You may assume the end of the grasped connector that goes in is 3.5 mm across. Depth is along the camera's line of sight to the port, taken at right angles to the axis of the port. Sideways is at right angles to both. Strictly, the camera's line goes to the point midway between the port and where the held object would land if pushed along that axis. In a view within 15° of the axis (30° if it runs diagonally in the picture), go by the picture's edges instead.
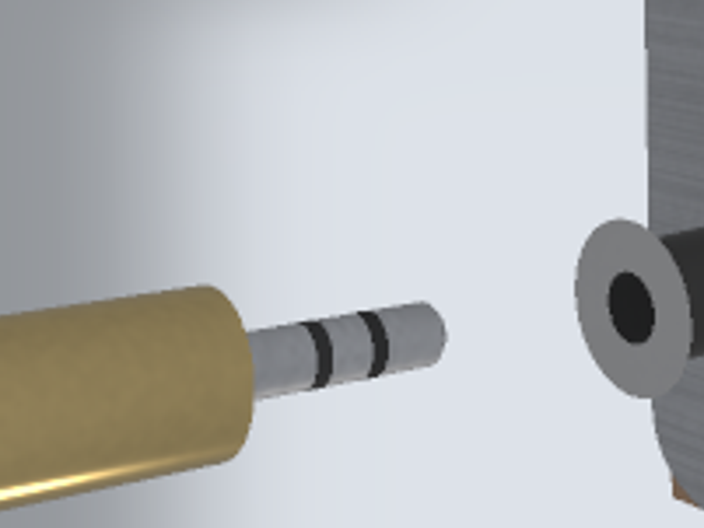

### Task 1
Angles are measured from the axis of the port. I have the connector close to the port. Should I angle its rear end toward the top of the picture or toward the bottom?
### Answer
Bottom
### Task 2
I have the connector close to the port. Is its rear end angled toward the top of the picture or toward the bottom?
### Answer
Top
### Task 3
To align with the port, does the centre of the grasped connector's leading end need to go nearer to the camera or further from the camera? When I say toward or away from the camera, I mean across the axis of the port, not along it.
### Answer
nearer
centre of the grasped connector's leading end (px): (433,332)
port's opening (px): (631,308)
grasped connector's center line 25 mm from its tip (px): (7,410)
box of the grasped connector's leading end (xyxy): [420, 310, 446, 355]
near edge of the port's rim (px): (653,302)
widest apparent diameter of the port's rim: 75 px
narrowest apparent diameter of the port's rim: 45 px
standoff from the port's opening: 11.2 mm
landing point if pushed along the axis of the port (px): (586,295)
